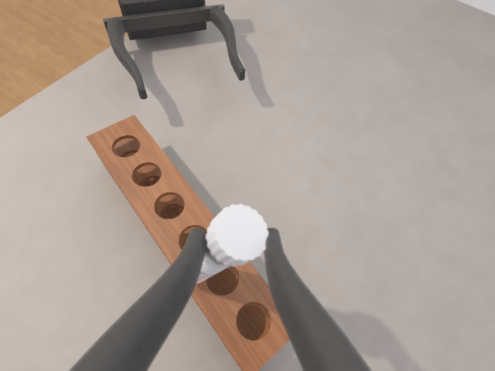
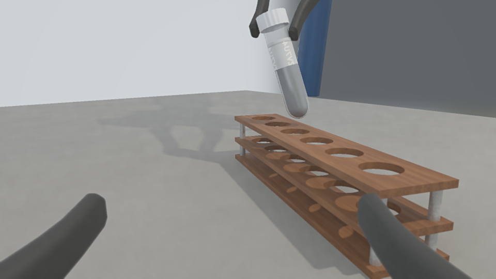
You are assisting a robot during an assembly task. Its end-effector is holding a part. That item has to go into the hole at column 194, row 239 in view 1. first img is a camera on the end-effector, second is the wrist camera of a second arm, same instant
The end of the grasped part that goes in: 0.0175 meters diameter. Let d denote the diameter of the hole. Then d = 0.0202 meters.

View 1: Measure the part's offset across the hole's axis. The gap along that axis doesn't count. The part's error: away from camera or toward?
Toward the camera.
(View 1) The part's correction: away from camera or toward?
Away from the camera.
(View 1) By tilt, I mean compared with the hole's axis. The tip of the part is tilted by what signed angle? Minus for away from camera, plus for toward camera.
-7°
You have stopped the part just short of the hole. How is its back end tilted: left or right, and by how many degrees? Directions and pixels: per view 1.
Right, 17°
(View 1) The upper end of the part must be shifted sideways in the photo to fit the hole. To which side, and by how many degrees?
Left, 17°
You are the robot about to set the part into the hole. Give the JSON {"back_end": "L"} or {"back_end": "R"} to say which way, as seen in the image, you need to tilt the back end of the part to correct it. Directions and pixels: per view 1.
{"back_end": "L"}
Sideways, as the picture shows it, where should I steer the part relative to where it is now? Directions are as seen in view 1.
Further right
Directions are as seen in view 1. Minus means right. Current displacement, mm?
7 mm
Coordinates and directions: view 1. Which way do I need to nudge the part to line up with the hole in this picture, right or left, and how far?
Right, 7 mm
